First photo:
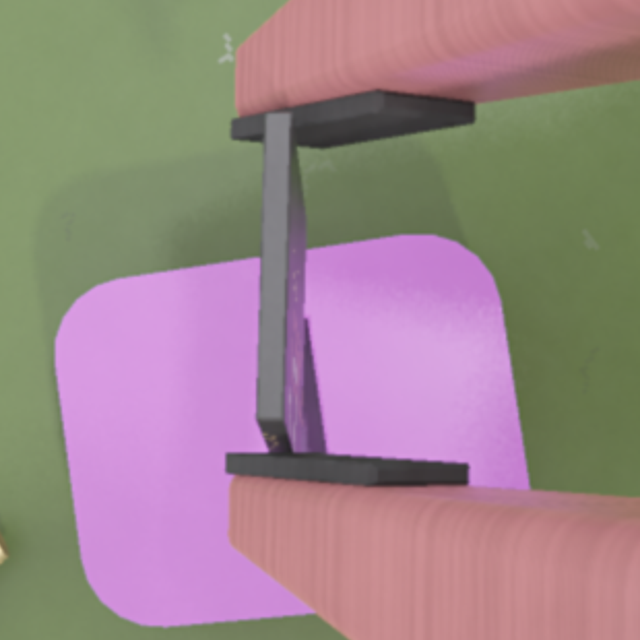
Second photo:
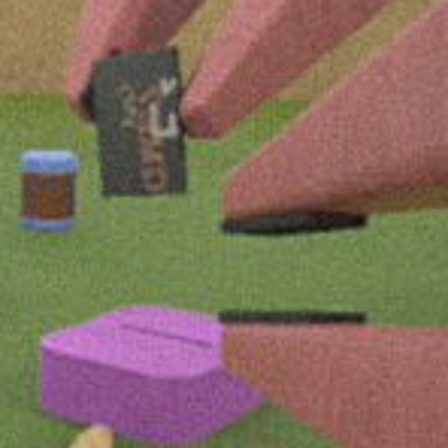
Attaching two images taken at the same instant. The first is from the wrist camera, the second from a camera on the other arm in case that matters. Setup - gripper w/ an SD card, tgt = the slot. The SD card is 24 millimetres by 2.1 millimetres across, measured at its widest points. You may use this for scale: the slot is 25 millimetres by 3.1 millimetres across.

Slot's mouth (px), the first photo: (309, 430)
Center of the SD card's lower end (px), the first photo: (292, 347)
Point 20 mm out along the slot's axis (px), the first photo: (304, 430)
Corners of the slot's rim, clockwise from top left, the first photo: (278, 321), (307, 317), (340, 540), (311, 543)
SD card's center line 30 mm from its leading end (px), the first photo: (275, 269)
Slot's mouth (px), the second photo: (164, 334)
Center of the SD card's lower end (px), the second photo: (143, 196)
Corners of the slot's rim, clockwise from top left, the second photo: (115, 325), (122, 322), (216, 343), (210, 346)
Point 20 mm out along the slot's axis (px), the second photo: (169, 250)
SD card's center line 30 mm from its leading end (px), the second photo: (134, 62)
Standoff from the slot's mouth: 32 mm
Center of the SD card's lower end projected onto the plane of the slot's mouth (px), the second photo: (136, 327)
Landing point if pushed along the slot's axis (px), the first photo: (302, 360)
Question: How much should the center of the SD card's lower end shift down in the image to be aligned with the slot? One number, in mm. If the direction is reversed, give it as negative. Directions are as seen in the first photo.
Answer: 8
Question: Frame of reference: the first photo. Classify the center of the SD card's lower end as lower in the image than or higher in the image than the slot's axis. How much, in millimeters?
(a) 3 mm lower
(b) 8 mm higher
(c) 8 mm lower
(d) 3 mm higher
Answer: b
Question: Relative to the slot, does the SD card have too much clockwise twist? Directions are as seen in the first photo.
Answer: Yes.
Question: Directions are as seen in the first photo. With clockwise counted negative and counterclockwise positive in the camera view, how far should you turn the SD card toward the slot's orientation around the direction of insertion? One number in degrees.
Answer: +9°
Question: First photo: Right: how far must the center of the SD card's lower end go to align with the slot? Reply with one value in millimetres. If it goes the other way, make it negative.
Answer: 1
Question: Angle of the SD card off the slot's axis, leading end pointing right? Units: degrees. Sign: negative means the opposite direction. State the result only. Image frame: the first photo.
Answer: 0
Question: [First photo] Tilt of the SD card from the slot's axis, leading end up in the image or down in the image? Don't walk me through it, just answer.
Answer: Down
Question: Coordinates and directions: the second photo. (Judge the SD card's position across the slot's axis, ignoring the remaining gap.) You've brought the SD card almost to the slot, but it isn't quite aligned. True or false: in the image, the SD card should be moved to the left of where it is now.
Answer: False
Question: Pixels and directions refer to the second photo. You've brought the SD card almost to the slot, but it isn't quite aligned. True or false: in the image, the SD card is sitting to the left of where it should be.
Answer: True
